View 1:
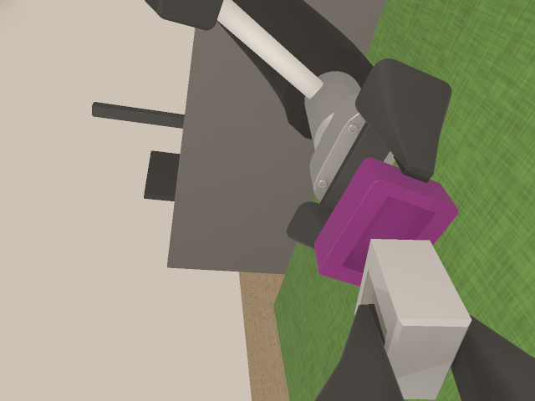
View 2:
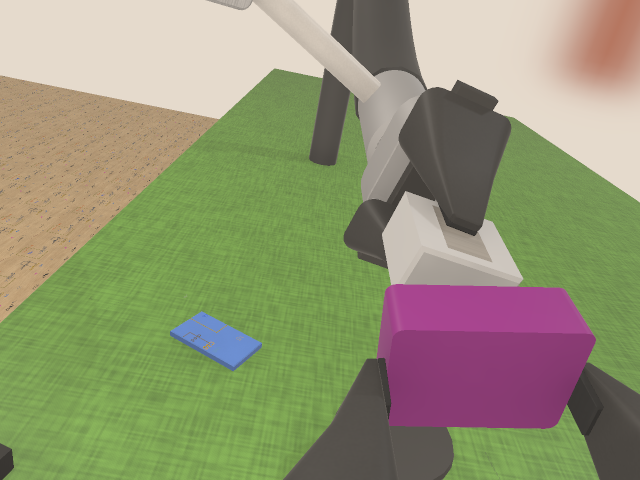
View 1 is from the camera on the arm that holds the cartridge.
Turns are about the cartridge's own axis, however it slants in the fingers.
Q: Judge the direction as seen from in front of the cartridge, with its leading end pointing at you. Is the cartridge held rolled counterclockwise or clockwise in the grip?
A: Counterclockwise
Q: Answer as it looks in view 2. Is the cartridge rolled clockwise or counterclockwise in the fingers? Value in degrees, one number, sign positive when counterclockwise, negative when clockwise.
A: 2
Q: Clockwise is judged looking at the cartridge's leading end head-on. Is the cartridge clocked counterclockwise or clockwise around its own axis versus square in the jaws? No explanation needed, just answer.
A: Counterclockwise
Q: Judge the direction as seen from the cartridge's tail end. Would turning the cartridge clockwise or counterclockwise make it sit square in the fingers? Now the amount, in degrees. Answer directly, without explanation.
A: 2° counterclockwise
